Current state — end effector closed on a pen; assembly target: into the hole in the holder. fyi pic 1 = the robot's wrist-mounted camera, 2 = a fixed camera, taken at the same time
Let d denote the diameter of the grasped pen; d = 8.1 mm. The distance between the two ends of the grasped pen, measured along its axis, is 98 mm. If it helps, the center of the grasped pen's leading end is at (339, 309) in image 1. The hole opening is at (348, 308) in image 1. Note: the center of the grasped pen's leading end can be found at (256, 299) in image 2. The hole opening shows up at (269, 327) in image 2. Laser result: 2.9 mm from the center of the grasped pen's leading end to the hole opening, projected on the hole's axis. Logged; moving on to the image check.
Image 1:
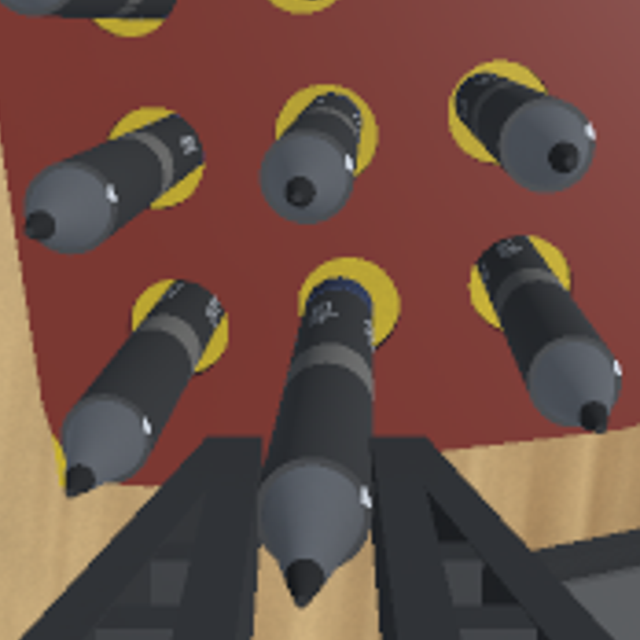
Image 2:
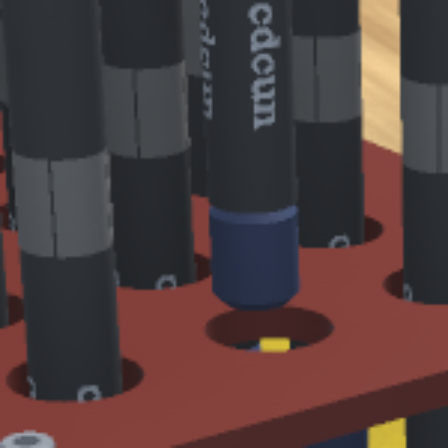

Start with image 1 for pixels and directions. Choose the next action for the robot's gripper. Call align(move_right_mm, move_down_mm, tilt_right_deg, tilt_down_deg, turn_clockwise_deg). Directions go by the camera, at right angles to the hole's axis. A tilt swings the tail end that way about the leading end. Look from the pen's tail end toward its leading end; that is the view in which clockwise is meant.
align(1.0, 0.3, 0, 0, 0)
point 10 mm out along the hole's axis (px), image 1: (347, 323)
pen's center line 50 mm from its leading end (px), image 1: (326, 409)
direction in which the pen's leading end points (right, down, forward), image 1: [0.04, -0.13, 0.99]
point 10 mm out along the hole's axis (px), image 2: (265, 227)
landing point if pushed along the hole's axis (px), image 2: (257, 328)
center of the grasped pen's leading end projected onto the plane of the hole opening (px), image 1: (339, 305)

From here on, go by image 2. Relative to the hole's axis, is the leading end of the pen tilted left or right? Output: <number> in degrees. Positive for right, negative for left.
0
